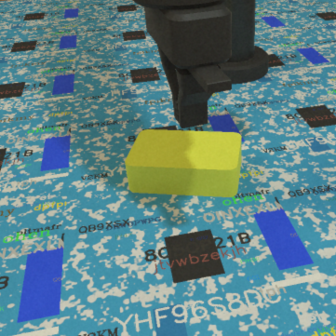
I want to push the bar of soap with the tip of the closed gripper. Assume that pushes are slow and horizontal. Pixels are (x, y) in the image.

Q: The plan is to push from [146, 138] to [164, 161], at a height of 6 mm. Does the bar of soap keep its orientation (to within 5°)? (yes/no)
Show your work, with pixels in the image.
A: In the image, it goes mostly down.
The center of mass is at [186, 161]. Projected to the push's height, it's at [186, 168].
The push's line passes left of the center of mass.
Pushing down, left of the center of mass, turns it counterclockwise.
Answer: no
